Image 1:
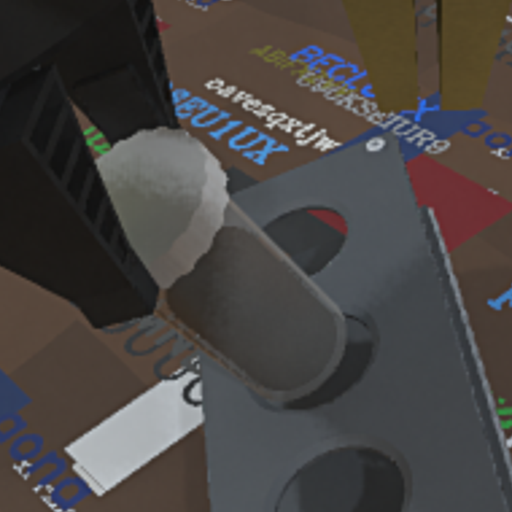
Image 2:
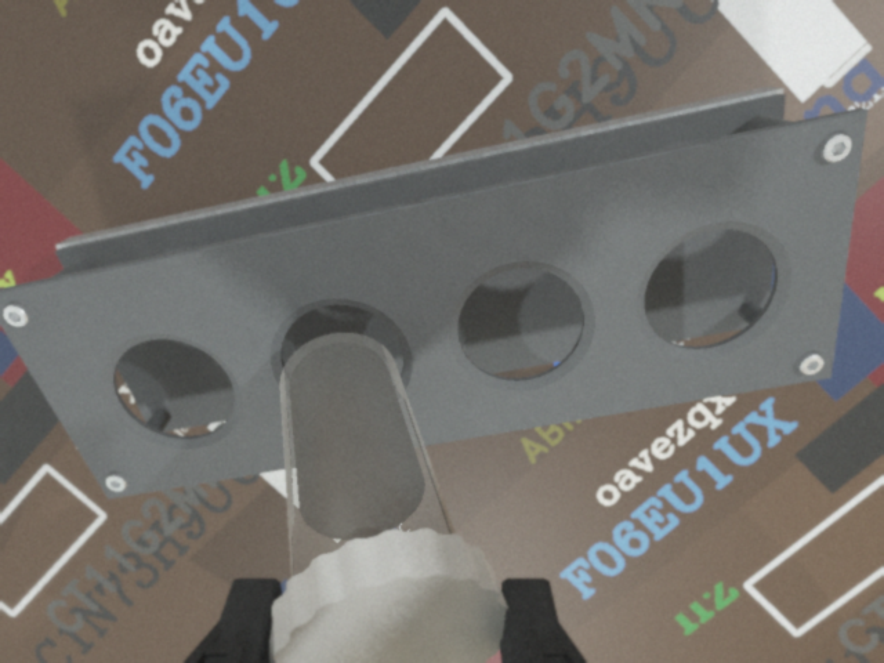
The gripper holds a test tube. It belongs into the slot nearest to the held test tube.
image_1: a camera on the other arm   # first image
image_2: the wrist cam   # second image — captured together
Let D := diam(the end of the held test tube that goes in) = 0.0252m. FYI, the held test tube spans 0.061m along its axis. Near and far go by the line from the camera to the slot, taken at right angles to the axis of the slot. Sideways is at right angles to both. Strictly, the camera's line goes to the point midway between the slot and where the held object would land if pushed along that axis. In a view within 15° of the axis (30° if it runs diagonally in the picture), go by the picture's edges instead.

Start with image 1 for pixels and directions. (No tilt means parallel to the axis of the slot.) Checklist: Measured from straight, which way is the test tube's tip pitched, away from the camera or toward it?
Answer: The tip is pitched 10° away from the camera.
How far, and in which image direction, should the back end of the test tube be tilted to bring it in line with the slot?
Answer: 11° to the right
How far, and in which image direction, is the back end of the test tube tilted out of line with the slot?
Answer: 11° to the left
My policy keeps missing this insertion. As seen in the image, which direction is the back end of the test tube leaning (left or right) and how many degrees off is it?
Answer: Left, 11 degrees
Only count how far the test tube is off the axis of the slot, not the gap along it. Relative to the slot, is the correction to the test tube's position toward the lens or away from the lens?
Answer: Toward the lens
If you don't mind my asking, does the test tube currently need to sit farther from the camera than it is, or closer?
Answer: closer
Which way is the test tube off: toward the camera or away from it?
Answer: Away from the camera, 1 mm.
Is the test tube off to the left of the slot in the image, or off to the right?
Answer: It's off to the left.
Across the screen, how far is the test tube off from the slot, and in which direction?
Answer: 2 mm to the left
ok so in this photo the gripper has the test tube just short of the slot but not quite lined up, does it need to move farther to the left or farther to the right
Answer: farther to the right
